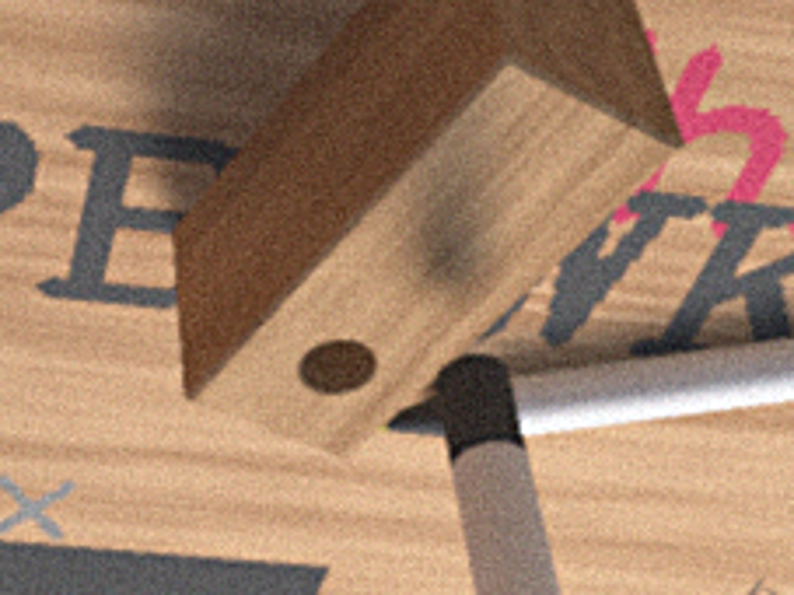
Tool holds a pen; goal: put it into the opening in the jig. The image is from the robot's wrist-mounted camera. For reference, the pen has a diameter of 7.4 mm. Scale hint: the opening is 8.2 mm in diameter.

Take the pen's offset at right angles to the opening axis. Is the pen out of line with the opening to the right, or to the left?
right
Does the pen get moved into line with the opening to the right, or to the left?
left
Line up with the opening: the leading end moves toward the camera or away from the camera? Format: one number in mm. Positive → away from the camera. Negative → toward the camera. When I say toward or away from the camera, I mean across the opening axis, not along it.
3
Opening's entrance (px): (337, 367)
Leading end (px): (469, 371)
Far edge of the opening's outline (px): (343, 392)
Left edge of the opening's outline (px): (298, 374)
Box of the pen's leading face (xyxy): [442, 353, 497, 389]
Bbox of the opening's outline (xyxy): [298, 341, 377, 393]
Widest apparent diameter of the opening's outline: 79 px
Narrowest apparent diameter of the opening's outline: 51 px
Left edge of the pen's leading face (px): (442, 376)
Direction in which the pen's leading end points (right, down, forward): [-0.03, -0.78, 0.63]
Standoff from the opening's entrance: 6 mm
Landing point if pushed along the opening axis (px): (460, 324)
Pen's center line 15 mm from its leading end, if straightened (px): (494, 490)
